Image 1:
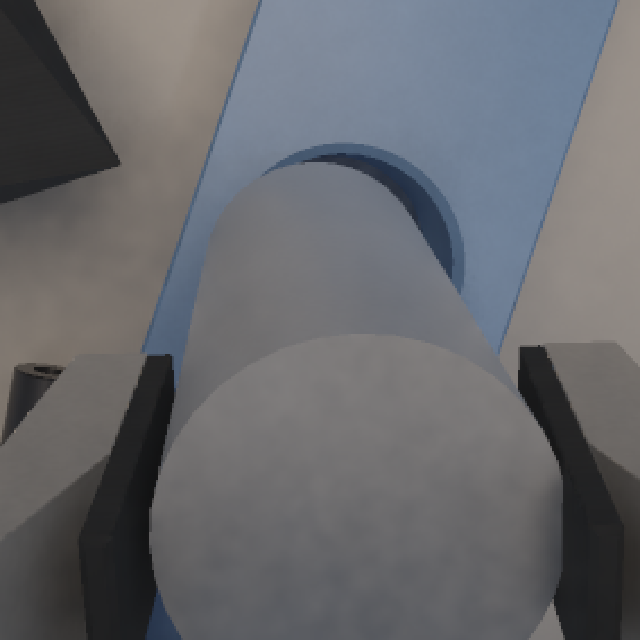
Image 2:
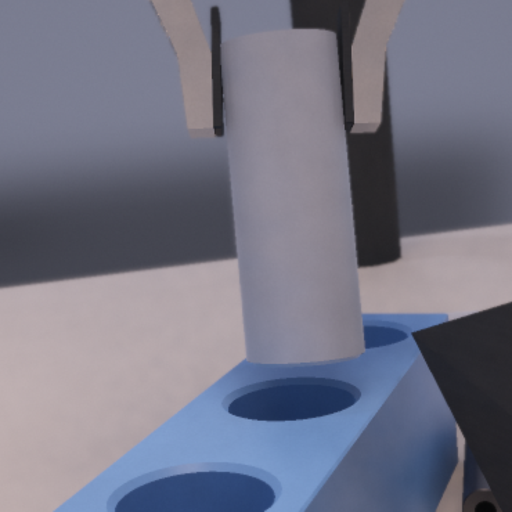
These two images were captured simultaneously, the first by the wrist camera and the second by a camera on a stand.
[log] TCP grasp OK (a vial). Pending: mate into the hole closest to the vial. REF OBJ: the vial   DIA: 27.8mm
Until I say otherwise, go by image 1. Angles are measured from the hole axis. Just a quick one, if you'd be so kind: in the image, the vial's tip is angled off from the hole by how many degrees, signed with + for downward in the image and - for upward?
-9°

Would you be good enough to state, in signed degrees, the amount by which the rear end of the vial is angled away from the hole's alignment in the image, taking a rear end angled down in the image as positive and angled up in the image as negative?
+9°

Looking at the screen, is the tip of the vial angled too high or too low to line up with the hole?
Too high

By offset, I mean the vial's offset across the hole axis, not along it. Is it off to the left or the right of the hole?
left

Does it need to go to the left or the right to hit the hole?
right
